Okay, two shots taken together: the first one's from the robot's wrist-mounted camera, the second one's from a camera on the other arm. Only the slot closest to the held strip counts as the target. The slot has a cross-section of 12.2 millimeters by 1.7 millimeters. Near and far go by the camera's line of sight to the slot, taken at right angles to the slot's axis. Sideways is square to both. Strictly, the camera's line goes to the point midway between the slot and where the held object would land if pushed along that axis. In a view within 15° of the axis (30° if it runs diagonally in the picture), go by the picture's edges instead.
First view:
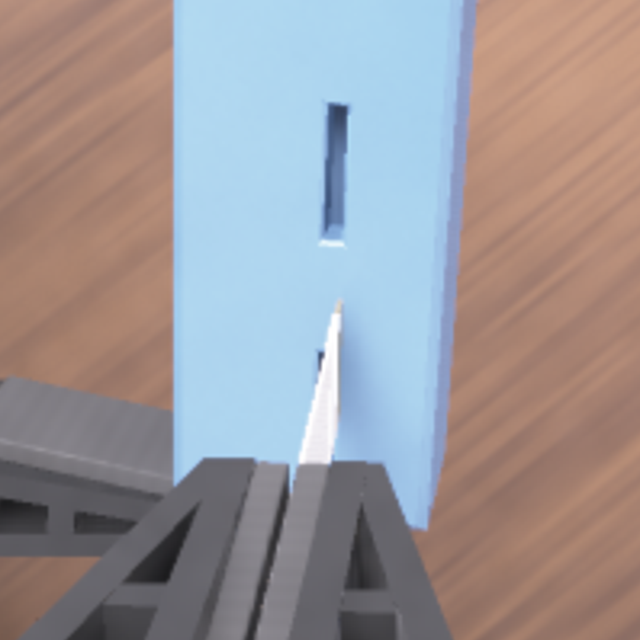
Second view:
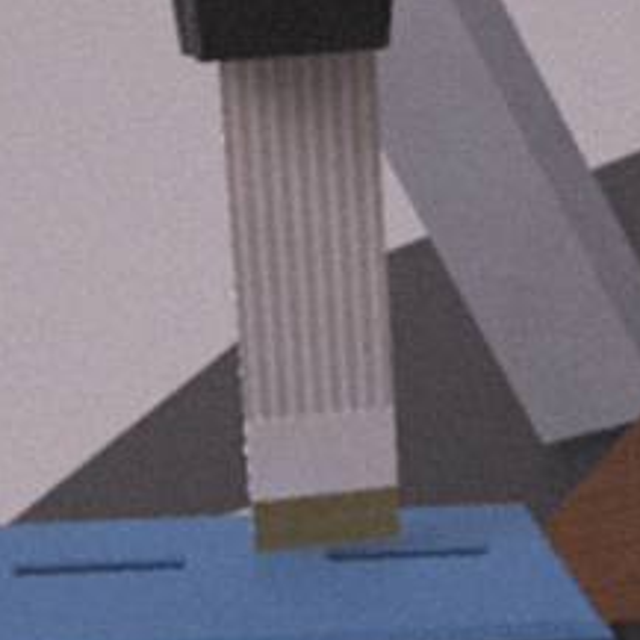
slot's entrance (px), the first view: (325, 415)
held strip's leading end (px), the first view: (338, 357)
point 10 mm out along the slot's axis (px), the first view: (305, 470)
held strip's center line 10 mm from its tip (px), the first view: (328, 403)
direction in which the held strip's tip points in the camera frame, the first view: [0.00, -0.38, 0.92]
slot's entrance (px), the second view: (411, 551)
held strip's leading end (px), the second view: (327, 543)
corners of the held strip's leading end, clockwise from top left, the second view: (254, 551), (398, 534), (399, 536), (255, 552)
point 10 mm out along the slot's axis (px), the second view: (415, 424)
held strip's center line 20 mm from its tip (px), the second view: (310, 278)
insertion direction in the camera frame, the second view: [-0.01, 0.94, 0.35]
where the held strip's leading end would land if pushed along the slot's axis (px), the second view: (327, 550)
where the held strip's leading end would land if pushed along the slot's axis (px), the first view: (339, 354)
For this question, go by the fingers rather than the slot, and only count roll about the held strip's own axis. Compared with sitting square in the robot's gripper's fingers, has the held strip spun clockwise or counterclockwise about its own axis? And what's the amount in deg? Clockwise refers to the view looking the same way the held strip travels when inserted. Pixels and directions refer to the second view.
1° clockwise
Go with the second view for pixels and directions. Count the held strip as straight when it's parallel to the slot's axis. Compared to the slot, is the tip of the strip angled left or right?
Right.
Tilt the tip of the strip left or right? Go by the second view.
Left
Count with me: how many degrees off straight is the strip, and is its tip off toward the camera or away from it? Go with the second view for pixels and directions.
3 degrees, toward the camera.
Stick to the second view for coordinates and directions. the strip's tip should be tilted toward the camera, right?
no
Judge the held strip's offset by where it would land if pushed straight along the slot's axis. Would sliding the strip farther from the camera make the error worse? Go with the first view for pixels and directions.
No
